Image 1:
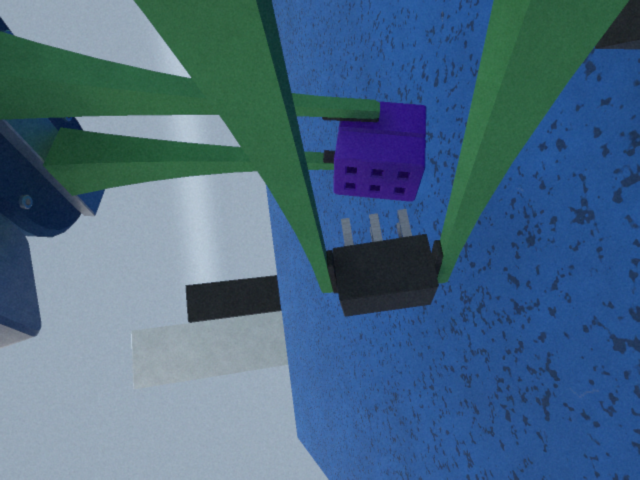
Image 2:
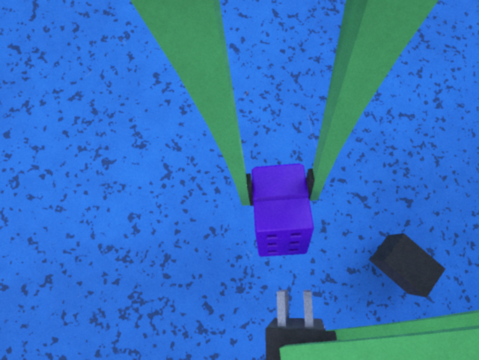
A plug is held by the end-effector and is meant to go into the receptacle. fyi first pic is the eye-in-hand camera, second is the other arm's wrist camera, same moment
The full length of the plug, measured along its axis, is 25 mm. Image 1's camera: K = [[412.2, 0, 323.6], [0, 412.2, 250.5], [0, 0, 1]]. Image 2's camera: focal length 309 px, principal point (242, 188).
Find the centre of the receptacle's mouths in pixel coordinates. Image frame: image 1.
(376, 181)
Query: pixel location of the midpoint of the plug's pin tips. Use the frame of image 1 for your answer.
(373, 222)
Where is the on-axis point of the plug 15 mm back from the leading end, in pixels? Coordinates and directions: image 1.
(382, 269)
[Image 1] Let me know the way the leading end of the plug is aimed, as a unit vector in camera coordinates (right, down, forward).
[-0.11, -0.91, 0.40]
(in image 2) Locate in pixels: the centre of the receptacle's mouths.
(283, 244)
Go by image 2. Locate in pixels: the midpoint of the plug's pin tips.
(295, 290)
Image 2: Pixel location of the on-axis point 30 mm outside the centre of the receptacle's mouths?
(293, 337)
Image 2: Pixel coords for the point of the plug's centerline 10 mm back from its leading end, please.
(296, 323)
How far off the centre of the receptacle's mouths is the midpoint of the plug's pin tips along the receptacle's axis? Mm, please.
16.2 mm
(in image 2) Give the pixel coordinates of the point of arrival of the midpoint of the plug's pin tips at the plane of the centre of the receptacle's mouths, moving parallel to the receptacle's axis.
(289, 243)
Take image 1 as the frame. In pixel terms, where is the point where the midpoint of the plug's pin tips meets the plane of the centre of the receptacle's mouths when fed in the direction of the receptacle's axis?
(377, 177)
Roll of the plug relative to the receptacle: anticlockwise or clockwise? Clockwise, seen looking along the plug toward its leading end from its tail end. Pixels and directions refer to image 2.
Anticlockwise
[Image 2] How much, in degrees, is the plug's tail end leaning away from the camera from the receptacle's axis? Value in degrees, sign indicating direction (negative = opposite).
13.2
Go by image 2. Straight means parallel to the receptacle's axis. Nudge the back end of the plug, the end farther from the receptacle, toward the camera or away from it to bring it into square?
Toward the camera
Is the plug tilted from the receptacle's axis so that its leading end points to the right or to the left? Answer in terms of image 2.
Right
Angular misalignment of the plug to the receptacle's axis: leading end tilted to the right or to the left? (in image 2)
Right
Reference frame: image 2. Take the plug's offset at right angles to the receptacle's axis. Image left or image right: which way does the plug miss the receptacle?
Image right
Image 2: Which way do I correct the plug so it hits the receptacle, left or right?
left
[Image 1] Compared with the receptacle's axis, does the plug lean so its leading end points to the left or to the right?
Left
